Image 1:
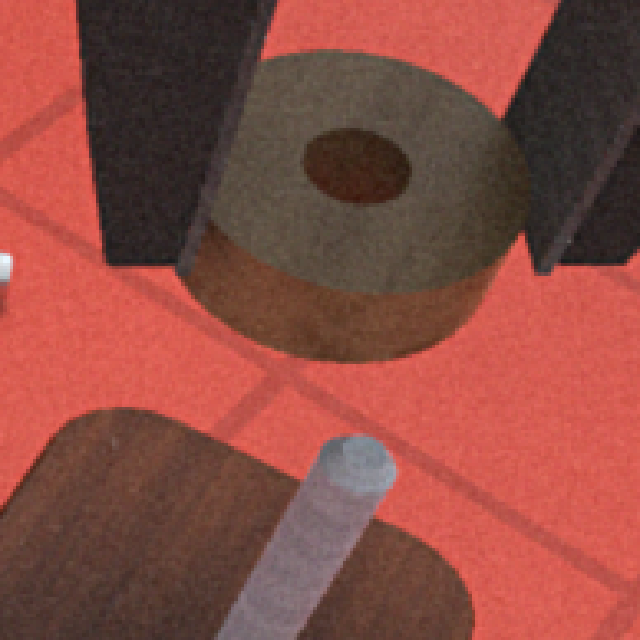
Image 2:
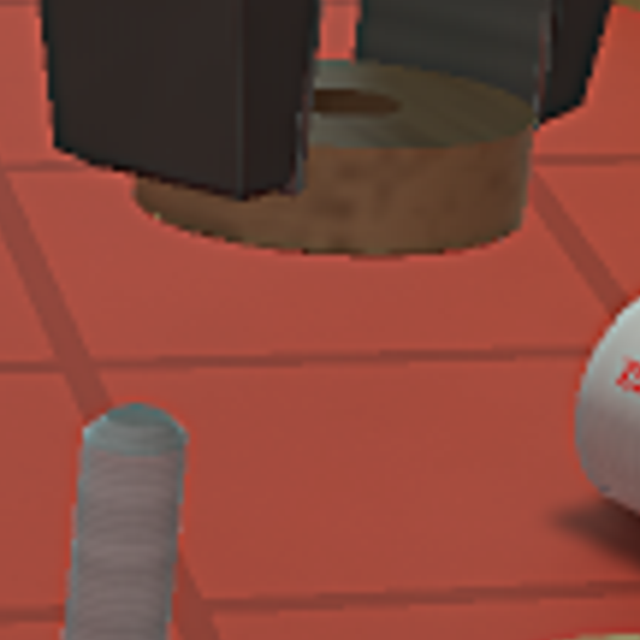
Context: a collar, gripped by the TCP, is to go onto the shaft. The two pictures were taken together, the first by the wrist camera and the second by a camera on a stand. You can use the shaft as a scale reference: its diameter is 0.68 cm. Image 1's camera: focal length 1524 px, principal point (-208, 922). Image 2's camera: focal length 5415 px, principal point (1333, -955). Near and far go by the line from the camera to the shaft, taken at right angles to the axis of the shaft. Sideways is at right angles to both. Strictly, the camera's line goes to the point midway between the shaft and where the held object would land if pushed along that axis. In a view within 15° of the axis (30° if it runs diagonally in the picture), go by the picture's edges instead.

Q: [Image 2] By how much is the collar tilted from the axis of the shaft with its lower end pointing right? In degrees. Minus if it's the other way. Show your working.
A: Lower end at (329, 207)
10 mm back along its center line: (345, 57)
If it were straight, that would be at (344, 61)
The difference has a component of 0.8 px right
At about 15.33 px/mm, that's 0.8 / 15.33 = 0.1 mm
Its top leans asin(0.1 / 10) = 1° that way, so its lower end points left
So: -1
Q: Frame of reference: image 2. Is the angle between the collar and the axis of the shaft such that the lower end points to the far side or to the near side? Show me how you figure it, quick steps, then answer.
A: Lower end at (329, 207)
10 mm back along its center line: (345, 57)
If it were straight, that would be at (344, 61)
The difference has a component of 4.4 px to the far side
At about 4.68 px/mm, that's 4.4 / 4.68 = 0.9 mm
Its top leans asin(0.9 / 10) = 5° that way, so its lower end points to the near side
So: Near side
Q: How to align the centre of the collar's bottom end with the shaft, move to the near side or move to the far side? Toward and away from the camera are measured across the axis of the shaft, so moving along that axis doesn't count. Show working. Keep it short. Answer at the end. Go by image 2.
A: Image 2: lower end at (329, 207), shaft at (137, 415)
Image 1: lower end at (325, 242), shaft at (365, 451)
Let g be the gap along the axis, d the offset away from image 2's camera, and s the offset to the right in image 2
s ≈ 11.0 mm
In image 2 it looks 13.9 mm out along the axis: 0.93 g + 0.36 d - 0.01 s = 13.9
In image 1 it looks 12.3 mm out along the axis: 0.77 g - 0.59 d + 0.24 s = 12.3
Solving: g = 14.2 mm, d = 2.2 mm
So: Near side
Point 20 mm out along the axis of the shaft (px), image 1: (481, 255)
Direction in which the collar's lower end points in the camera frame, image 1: [-0.01, 0.40, 0.91]
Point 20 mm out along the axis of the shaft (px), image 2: (167, 121)
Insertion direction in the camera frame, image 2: [-0.12, 0.99, 0.11]
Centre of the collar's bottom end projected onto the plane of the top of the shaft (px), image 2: (308, 412)
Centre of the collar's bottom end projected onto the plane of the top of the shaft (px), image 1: (259, 379)
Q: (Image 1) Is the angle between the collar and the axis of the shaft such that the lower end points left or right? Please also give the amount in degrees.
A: 3° right
